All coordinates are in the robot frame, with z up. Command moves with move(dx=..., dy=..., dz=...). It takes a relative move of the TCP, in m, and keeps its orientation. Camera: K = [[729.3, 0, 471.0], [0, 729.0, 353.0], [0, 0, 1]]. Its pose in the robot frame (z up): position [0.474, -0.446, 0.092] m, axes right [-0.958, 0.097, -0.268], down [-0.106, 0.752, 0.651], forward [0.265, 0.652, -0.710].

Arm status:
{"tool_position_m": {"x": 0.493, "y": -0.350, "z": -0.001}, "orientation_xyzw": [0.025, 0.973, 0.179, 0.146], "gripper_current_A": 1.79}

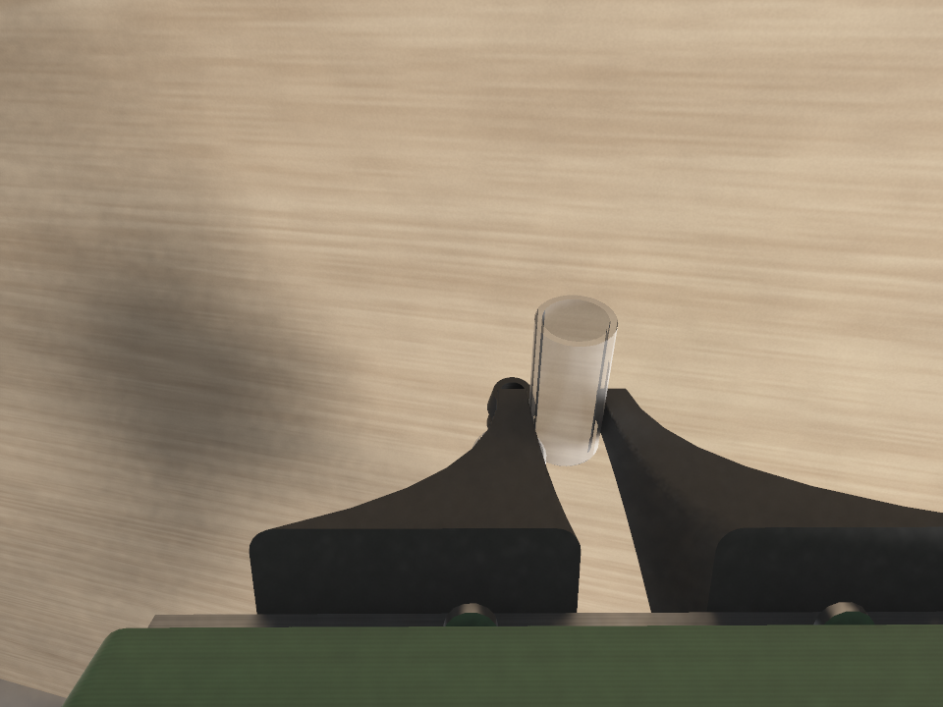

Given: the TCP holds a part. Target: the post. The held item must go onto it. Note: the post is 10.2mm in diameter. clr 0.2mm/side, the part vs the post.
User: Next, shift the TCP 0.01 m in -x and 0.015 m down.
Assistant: move(dx=-0.010, dy=0.000, dz=-0.015)
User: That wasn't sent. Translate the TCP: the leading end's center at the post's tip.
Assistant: move(dx=0.013, dy=0.003, dz=-0.014)
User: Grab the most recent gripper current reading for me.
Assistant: 1.79 A
